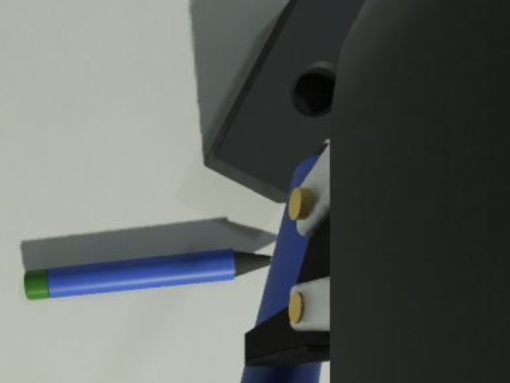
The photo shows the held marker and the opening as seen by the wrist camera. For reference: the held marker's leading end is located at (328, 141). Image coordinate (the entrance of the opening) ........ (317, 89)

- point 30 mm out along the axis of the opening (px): (340, 74)
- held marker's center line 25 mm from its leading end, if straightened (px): (354, 132)
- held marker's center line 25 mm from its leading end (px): (319, 182)
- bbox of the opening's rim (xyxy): [295, 66, 339, 112]
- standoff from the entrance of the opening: 65 mm
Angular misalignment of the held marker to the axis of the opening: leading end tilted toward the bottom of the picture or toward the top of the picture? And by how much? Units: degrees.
up, 31°
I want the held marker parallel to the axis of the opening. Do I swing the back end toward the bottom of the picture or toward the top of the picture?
up
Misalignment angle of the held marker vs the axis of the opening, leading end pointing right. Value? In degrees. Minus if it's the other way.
+14
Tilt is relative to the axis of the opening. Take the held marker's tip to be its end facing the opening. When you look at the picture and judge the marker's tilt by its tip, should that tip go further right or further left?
The tip should go further left.
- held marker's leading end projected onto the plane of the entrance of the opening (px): (283, 156)
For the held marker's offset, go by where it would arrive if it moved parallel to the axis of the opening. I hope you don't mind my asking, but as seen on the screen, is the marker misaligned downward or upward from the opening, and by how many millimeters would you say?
Downward, 24 mm
